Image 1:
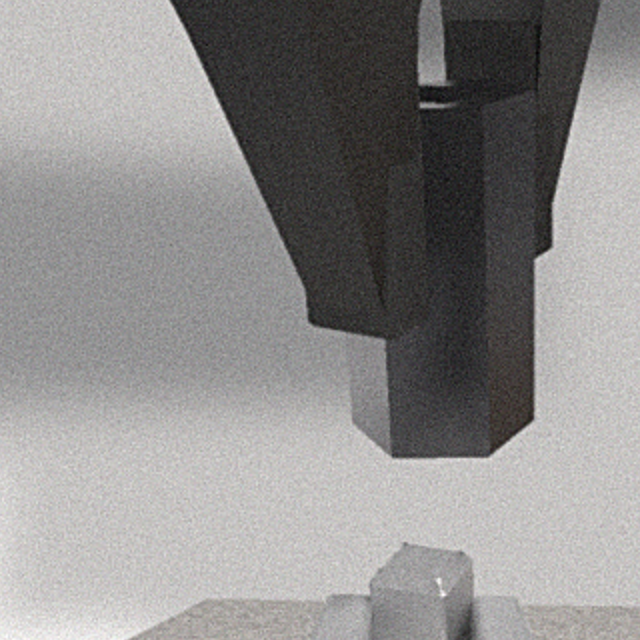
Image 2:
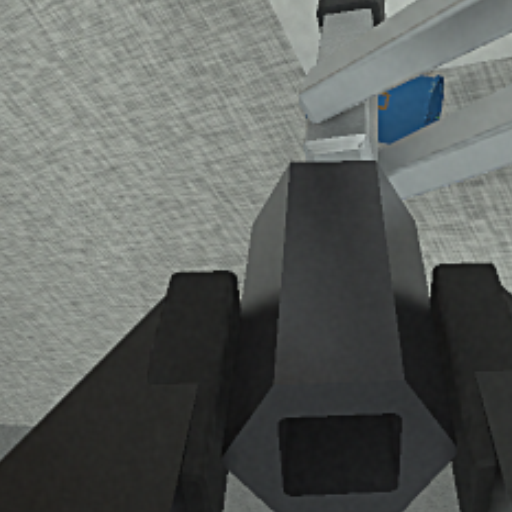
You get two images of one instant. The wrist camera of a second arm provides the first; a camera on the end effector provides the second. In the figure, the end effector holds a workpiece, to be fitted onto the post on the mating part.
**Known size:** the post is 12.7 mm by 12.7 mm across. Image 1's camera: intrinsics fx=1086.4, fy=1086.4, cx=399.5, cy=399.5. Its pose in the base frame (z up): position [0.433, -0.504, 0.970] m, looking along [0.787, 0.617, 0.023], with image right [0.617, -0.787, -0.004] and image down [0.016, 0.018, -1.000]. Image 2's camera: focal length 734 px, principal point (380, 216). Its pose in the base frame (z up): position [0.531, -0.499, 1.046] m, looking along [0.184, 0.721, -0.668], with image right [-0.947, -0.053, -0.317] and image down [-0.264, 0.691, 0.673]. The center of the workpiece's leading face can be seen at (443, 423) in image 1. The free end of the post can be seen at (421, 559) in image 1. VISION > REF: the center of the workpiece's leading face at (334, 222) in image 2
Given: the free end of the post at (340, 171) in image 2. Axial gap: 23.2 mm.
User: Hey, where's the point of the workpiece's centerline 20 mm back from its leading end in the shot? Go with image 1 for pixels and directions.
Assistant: (438, 290)

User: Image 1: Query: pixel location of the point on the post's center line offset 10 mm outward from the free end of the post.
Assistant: (418, 500)

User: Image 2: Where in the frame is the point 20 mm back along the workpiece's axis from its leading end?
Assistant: (336, 301)

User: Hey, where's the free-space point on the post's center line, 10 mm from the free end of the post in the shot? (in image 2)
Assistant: (338, 201)

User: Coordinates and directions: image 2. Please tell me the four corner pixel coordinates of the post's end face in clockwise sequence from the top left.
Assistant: (307, 151), (362, 144), (371, 190), (319, 197)

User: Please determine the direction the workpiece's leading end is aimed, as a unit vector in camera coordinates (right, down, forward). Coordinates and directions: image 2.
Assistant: [-0.07, -0.55, 0.83]

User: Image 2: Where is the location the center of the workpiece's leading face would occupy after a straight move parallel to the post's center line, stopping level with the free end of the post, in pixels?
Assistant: (340, 148)

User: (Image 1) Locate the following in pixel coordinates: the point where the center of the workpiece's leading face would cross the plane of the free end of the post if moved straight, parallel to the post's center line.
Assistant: (449, 567)

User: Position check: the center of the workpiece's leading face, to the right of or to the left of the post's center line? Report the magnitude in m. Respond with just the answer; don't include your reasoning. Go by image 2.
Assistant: 0.0004 m left

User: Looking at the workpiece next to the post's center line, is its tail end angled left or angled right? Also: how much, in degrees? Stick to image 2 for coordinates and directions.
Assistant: 4 deg right

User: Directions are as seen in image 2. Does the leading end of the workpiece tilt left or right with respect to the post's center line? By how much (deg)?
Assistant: 4 deg left

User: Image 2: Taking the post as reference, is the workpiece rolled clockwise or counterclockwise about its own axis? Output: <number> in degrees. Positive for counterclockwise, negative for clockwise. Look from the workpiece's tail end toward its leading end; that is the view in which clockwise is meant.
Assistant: -10

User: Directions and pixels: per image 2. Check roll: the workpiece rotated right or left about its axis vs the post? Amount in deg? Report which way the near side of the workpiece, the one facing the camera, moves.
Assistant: 10 deg right

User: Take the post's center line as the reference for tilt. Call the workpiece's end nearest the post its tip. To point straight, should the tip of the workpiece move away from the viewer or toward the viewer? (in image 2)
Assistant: toward

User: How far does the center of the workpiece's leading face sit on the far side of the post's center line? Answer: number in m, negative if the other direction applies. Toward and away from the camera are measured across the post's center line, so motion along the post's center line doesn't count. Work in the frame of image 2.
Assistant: -0.0050

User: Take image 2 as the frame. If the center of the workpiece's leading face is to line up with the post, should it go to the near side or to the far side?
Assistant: Far side

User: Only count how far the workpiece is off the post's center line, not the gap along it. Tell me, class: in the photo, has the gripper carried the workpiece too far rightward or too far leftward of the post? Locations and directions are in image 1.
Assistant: It has carried it too far rightward.
